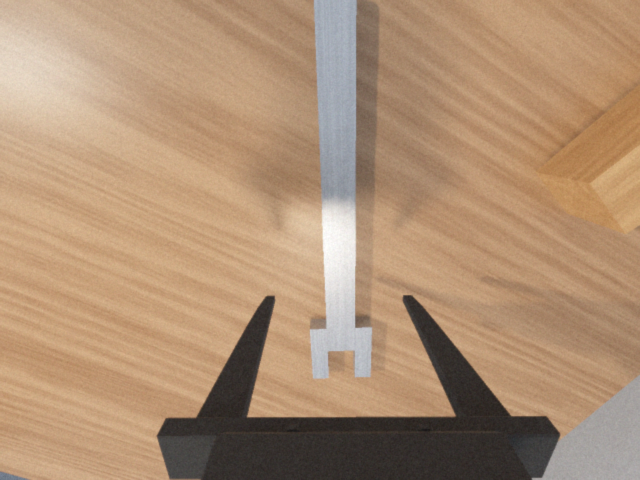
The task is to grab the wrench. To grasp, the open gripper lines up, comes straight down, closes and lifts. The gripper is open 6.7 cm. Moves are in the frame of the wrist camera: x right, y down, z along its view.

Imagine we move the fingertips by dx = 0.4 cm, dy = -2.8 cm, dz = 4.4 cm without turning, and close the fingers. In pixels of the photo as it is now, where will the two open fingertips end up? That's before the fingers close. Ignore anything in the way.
[290, 243] and [389, 242]

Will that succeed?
Yes.

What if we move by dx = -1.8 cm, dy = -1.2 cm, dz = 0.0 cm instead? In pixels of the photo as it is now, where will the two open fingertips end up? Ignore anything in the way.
[241, 274] and [369, 274]

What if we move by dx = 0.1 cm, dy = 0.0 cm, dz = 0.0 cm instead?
[277, 298] and [405, 297]
